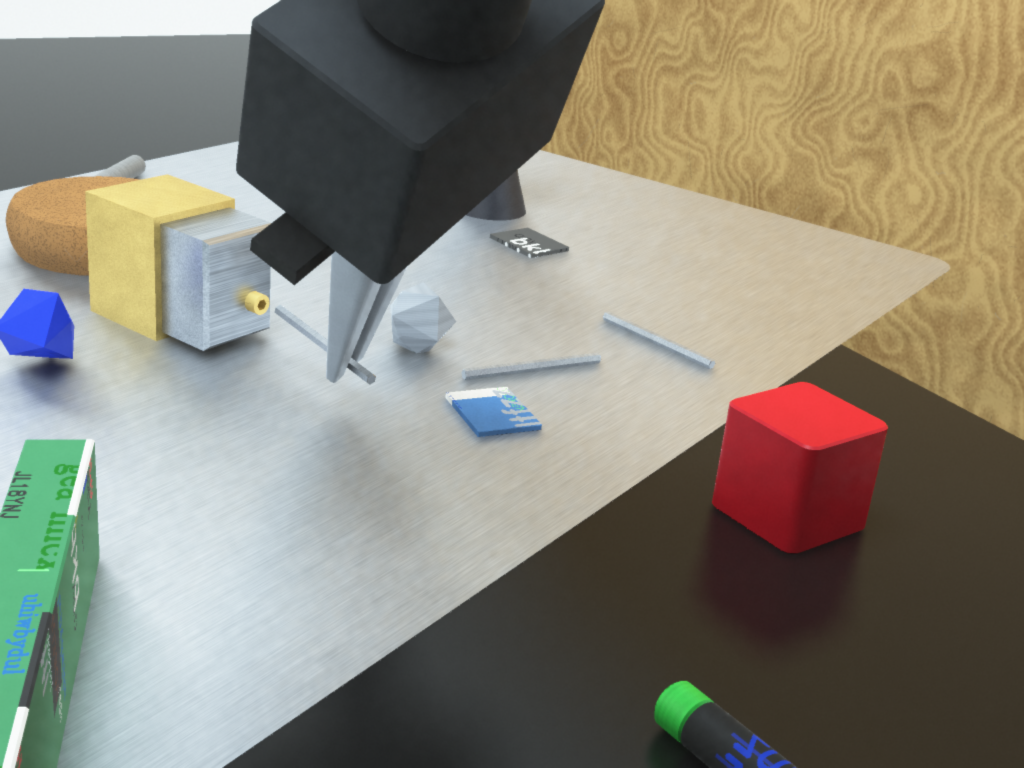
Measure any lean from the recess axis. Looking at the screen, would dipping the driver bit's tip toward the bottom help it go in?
Yes
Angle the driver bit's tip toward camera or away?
toward
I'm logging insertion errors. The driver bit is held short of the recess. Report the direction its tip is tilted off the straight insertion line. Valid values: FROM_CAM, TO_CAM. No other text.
FROM_CAM
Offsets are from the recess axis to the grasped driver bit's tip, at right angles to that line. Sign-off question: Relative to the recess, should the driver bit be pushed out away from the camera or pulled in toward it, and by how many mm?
Out away from the camera, 3.6 mm
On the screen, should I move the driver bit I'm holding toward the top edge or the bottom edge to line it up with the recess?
bottom
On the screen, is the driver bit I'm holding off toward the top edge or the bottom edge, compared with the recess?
top
